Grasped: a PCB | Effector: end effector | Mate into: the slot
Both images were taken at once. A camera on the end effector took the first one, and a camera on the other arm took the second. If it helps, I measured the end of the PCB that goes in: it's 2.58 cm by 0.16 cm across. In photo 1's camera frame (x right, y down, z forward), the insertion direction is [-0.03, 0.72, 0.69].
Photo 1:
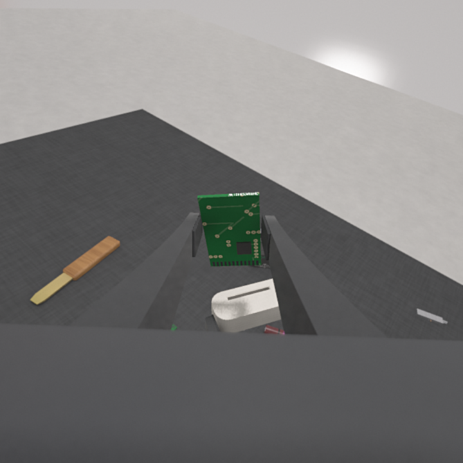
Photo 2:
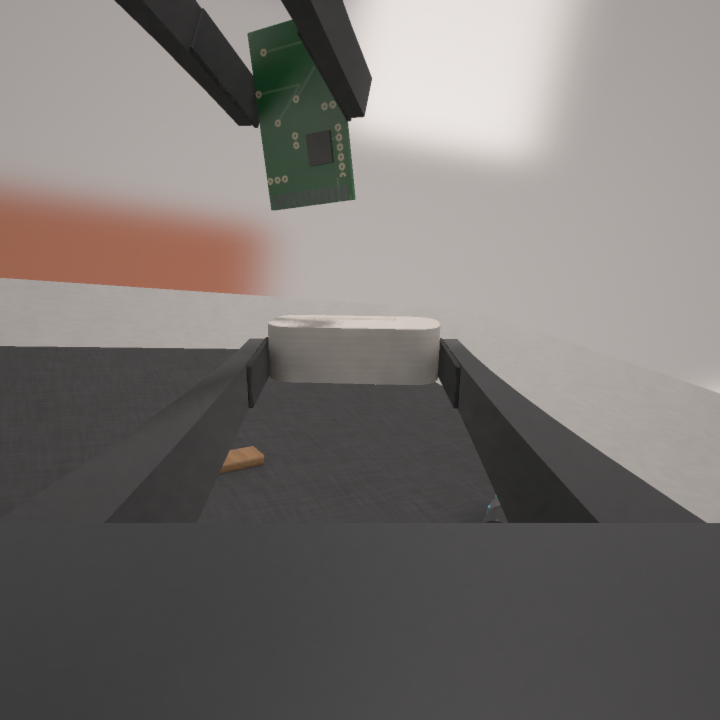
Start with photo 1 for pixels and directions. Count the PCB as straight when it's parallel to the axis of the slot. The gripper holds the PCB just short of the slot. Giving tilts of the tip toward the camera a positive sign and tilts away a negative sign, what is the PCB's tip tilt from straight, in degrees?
-2°
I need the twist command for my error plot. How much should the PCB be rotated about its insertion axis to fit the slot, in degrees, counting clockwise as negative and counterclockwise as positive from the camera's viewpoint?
20°
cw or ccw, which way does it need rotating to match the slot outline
ccw
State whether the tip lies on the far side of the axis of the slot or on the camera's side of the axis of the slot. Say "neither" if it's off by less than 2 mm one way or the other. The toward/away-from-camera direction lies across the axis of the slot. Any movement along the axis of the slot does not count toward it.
Camera's side
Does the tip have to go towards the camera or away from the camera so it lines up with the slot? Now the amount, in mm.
7 mm away
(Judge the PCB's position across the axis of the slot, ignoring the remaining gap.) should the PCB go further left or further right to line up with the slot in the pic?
further right
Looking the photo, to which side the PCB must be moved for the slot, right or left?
Right
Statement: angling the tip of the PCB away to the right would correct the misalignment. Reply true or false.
false
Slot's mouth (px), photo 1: [248, 292]
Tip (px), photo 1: [235, 264]
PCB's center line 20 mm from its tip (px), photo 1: [232, 237]
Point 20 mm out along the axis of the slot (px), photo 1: [251, 271]
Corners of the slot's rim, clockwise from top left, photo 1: [227, 296], [268, 286], [269, 288], [228, 299]
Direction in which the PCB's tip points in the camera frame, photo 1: [0.08, 0.71, 0.70]
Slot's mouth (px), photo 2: [349, 318]
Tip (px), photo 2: [312, 205]
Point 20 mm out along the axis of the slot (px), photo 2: [350, 250]
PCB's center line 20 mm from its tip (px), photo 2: [303, 128]
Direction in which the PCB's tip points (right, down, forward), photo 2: [0.10, 0.97, 0.23]
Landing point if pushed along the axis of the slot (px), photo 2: [313, 319]
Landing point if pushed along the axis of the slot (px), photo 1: [233, 301]
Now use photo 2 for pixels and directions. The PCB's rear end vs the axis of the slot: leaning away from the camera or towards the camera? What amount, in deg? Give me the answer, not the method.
1° away
